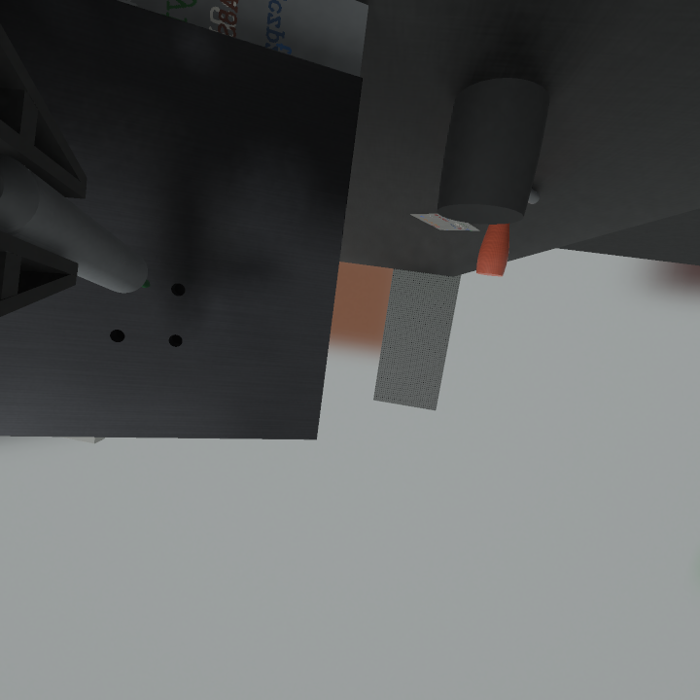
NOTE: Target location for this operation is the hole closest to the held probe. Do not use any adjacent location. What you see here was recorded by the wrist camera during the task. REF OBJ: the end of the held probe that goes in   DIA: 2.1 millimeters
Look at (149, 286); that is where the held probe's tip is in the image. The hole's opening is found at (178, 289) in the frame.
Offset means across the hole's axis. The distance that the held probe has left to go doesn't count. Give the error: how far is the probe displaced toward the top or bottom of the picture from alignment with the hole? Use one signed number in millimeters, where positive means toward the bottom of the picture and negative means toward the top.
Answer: -1.8 mm
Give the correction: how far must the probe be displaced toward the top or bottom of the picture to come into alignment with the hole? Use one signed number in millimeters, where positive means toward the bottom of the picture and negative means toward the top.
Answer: +1.8 mm
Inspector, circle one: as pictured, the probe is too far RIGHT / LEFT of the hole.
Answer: Left
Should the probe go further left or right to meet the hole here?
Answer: right
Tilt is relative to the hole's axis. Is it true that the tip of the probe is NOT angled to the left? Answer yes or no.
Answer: yes
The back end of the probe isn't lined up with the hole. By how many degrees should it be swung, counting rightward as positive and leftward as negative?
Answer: +2°
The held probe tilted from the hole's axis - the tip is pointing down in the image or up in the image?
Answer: down
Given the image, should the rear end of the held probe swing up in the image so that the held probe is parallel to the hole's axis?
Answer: no
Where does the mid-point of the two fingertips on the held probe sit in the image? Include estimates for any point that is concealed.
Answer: (54, 228)
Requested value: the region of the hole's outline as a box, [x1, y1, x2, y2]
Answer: [171, 283, 185, 296]
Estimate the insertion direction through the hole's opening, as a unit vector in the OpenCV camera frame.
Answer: [-0.26, -0.20, 0.94]
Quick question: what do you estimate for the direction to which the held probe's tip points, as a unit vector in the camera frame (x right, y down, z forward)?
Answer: [-0.22, 0.02, 0.97]
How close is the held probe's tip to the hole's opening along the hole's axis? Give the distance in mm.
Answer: Hard to tell when looking along the axis: about 17 to 30 mm. A look from the side would settle it.
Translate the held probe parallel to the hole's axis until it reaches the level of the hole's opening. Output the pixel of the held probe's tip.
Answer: (168, 283)
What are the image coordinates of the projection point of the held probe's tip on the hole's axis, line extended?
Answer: (161, 293)
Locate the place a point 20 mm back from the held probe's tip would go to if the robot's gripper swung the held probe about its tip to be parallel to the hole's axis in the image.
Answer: (120, 289)
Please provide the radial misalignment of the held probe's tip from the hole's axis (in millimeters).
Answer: 3.0
